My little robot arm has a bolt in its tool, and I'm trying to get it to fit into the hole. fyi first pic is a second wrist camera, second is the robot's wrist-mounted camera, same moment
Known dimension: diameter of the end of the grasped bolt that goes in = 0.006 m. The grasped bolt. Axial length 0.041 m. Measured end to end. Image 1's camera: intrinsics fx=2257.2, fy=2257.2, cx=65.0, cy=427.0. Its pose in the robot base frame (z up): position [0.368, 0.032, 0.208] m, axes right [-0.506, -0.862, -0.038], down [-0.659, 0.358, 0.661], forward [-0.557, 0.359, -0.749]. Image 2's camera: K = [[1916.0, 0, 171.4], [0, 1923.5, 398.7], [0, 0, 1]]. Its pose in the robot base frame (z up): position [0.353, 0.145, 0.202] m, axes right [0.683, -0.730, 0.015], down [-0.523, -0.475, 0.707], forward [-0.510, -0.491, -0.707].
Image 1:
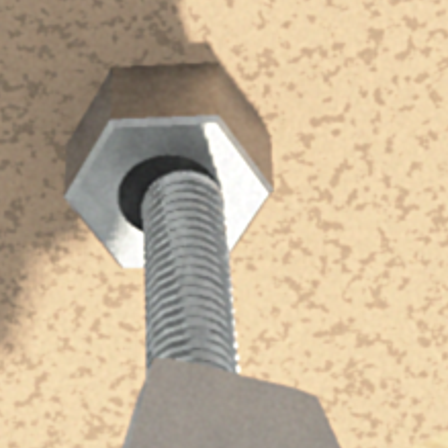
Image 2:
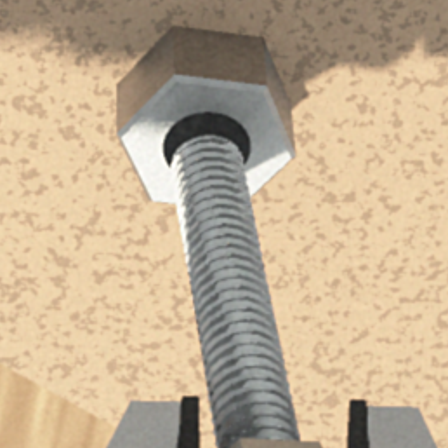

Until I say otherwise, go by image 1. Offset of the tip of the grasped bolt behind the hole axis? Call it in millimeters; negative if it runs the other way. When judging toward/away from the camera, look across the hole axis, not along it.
0.4

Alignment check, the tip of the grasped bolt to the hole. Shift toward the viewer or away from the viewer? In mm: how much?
0.4 mm toward

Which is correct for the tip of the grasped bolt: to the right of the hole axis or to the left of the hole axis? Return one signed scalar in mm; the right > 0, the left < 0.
1.1

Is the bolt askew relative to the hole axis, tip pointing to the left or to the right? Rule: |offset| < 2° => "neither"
neither

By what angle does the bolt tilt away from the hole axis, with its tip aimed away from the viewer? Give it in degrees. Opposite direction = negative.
4.8

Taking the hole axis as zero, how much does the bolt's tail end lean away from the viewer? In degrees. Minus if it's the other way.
-4.8
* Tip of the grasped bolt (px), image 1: x=184, y=205
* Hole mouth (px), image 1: x=168, y=197
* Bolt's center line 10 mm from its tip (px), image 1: x=187, y=282
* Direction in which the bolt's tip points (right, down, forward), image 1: [0.02, -0.60, 0.80]
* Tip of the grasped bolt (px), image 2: x=206, y=162
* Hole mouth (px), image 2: x=206, y=148
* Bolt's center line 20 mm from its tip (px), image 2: x=237, y=330
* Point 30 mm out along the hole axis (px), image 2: x=218, y=414
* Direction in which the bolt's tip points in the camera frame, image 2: [-0.10, -0.70, 0.71]
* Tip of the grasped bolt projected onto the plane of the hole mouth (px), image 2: x=206, y=159
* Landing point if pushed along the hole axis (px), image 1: x=184, y=201

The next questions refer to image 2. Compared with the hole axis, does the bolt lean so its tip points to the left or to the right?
Left
